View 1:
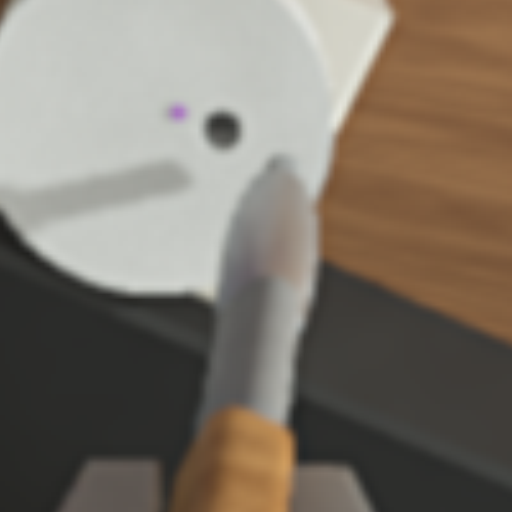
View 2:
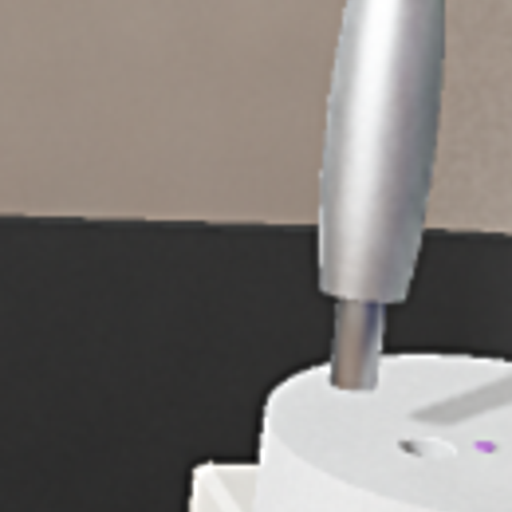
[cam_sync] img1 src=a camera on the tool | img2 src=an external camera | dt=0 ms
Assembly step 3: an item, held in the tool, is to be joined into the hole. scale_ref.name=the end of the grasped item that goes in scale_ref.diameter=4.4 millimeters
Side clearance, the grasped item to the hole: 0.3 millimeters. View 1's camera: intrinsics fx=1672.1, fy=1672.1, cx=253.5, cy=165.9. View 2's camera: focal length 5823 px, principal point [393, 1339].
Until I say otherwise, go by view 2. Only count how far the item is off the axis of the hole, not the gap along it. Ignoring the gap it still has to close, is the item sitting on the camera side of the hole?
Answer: Yes

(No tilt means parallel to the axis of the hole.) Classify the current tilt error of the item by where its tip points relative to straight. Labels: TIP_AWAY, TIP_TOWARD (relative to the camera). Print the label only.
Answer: TIP_TOWARD

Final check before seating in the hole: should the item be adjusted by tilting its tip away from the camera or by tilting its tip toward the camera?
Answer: It should be adjusted by tilting its tip 8° away from the camera.

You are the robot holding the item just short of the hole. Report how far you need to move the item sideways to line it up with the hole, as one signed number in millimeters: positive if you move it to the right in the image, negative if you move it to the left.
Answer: +7.4 mm

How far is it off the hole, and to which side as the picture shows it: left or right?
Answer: 7.4 mm to the left
